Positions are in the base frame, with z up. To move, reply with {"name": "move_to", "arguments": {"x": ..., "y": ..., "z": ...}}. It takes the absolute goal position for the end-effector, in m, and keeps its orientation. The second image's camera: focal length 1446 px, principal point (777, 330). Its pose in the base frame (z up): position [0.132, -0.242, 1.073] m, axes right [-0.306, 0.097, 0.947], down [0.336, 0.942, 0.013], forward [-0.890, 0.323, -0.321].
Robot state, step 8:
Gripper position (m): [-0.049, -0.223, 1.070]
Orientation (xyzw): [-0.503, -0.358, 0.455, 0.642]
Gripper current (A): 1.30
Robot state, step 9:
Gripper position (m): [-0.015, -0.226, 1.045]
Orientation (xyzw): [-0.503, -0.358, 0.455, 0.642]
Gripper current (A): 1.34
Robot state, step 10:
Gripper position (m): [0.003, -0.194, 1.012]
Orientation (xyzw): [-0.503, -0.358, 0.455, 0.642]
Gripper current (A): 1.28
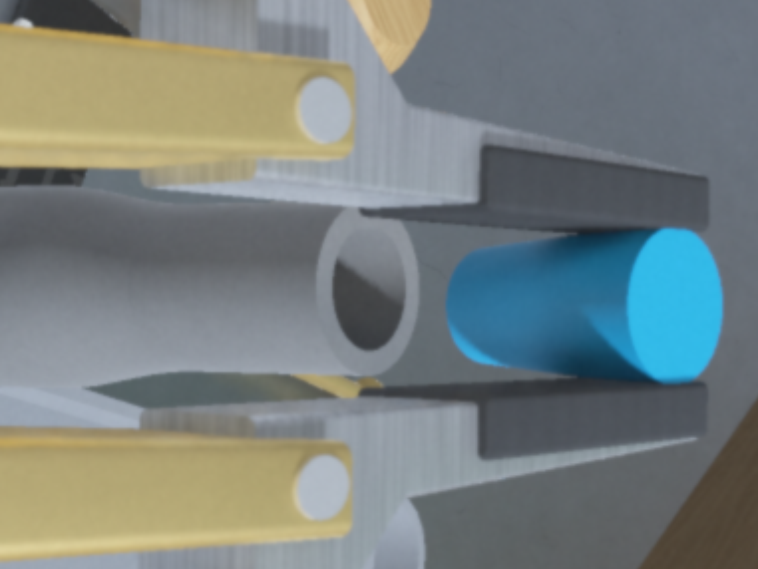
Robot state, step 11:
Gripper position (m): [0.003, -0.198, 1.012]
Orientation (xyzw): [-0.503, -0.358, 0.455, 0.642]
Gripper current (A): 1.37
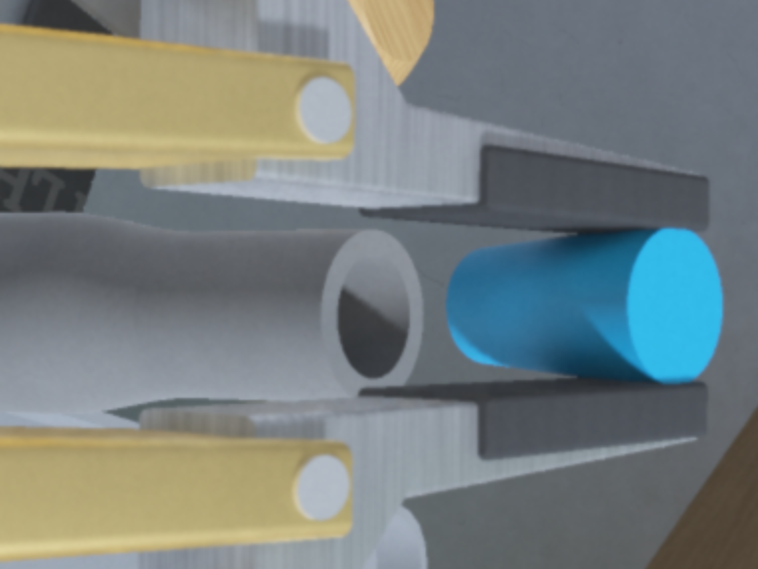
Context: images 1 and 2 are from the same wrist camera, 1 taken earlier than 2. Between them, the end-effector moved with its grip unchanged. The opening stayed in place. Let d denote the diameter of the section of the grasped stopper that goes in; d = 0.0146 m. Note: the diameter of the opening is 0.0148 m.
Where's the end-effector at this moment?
[0.003, -0.198, 1.012]
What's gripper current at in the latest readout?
1.37 A
